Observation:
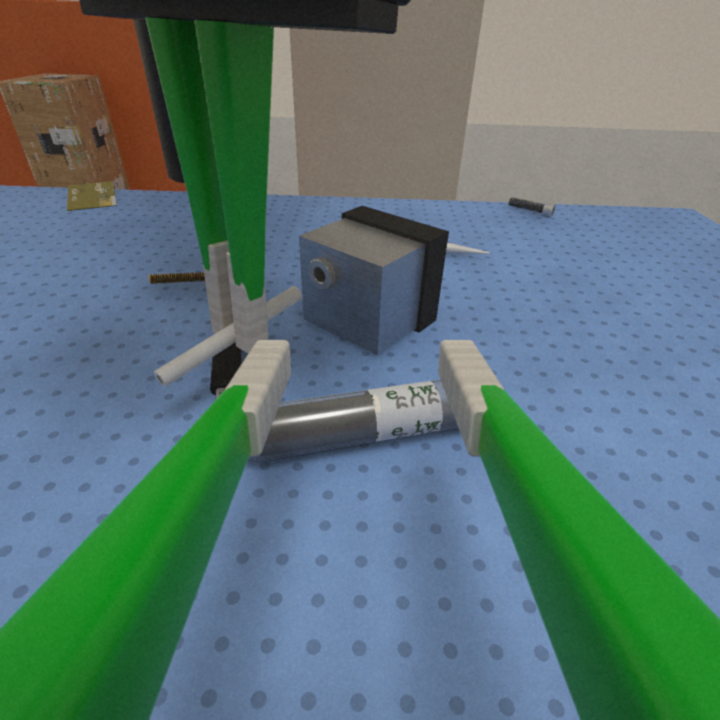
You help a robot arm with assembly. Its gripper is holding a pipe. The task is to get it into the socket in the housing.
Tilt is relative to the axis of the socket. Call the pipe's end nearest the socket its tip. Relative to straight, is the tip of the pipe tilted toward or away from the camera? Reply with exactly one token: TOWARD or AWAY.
TOWARD

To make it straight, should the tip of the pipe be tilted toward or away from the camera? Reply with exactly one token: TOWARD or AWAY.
AWAY

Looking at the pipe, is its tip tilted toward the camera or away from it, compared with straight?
toward

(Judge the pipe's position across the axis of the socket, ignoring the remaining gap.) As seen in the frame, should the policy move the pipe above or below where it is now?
Above

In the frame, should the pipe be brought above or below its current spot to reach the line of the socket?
Above

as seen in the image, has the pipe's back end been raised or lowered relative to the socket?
it's been lowered.

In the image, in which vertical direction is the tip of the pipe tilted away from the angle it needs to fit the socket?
Up

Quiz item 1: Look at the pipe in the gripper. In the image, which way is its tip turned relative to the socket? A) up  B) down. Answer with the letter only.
A
